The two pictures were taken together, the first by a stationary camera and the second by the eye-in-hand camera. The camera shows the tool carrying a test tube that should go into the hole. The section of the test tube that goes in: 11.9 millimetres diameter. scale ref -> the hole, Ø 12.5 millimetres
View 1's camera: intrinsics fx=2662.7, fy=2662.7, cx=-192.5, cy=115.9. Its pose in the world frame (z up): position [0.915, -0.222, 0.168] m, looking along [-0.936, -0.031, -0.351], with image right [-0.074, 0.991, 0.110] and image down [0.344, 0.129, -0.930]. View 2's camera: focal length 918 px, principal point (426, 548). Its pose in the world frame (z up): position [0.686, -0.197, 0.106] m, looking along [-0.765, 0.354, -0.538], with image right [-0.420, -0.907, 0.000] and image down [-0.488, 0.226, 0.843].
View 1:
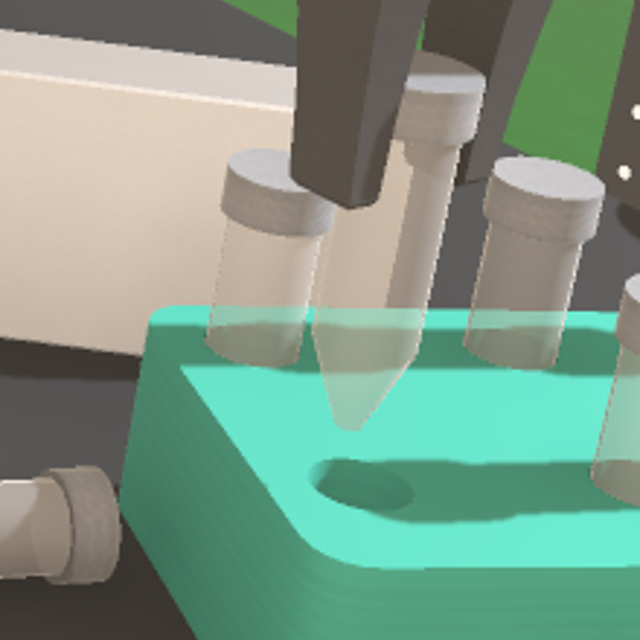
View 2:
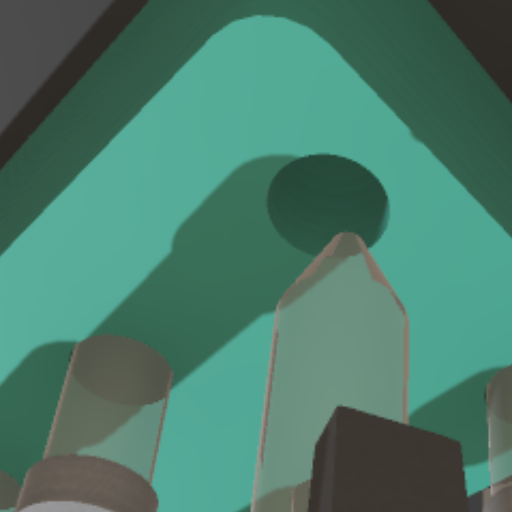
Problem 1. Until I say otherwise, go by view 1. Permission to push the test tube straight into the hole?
Not yet. Move the test tube 2.8 mm to the right and 1.2 mm further from the camera. Then guide it straight in.
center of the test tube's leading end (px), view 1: (347, 425)
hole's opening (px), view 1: (360, 484)
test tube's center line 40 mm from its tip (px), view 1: (413, 101)
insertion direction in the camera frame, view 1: [-0.11, 0.93, 0.35]
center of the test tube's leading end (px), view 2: (347, 244)
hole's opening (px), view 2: (328, 209)
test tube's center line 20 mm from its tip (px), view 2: (336, 404)
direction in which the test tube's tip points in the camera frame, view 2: [0.00, -0.84, 0.54]
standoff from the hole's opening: 7.6 mm
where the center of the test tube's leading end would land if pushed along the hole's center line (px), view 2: (351, 193)
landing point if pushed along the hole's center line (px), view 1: (335, 483)
